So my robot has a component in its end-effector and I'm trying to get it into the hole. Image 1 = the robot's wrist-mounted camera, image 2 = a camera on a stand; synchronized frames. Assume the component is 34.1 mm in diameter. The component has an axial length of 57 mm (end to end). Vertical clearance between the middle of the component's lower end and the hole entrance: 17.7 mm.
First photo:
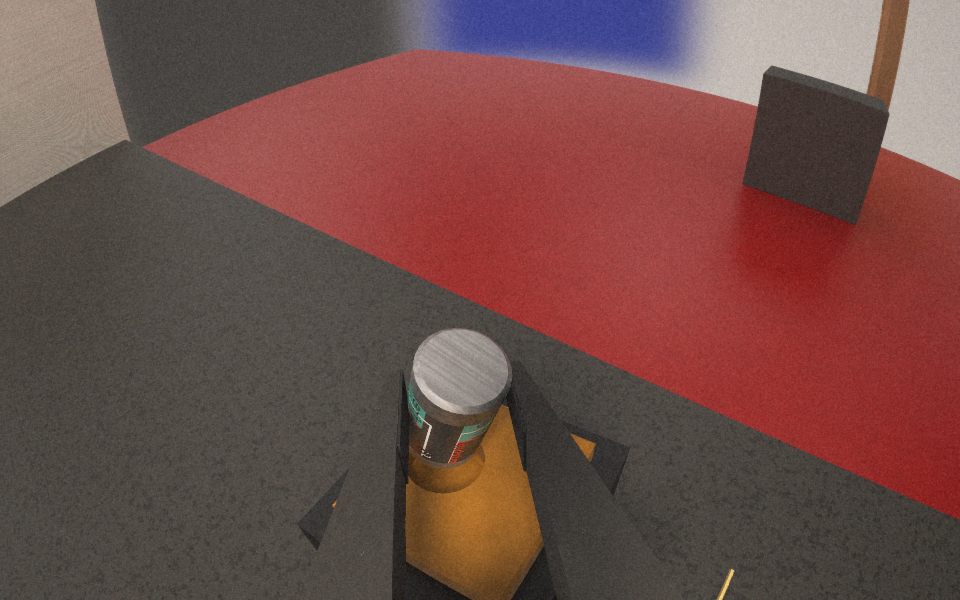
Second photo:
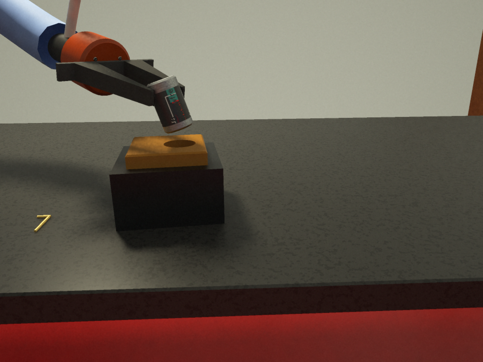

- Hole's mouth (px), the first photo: (444, 458)
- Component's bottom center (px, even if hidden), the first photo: (440, 433)
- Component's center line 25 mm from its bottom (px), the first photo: (449, 407)
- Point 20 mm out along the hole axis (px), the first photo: (440, 433)
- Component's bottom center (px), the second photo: (179, 128)
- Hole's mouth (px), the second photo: (179, 143)
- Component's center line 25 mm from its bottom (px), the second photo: (171, 107)
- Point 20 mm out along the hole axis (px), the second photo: (178, 126)
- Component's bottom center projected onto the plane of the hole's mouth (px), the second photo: (180, 143)
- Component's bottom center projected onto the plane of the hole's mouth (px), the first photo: (444, 455)

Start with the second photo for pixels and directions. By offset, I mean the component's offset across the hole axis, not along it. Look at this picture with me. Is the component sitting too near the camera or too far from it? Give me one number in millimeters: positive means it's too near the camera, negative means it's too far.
+1.4 mm

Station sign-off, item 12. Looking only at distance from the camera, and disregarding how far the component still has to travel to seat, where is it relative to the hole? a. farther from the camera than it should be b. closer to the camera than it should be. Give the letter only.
b

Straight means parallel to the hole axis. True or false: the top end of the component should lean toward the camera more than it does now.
True

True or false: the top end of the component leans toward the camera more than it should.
False
